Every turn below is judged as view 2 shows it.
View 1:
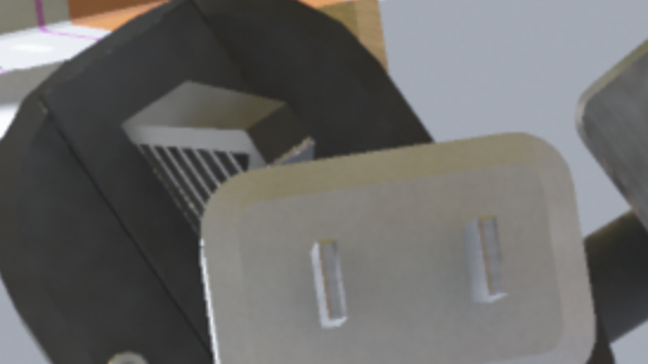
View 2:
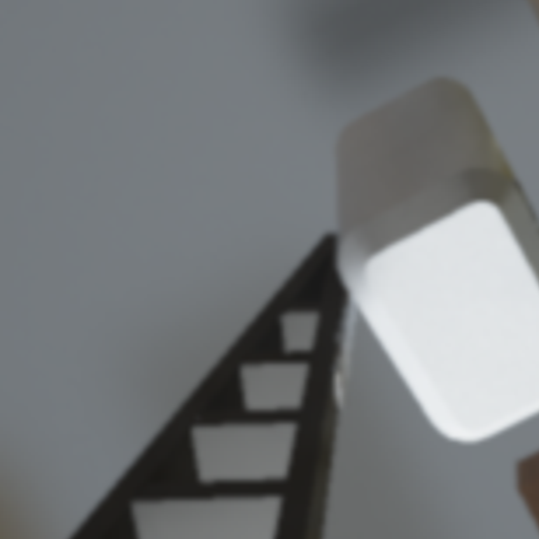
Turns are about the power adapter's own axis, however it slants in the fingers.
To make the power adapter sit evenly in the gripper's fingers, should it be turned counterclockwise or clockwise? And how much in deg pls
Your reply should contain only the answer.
clockwise, 26°

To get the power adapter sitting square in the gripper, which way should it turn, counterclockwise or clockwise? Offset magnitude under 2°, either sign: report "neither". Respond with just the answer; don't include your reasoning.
clockwise

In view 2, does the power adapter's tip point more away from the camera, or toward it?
away
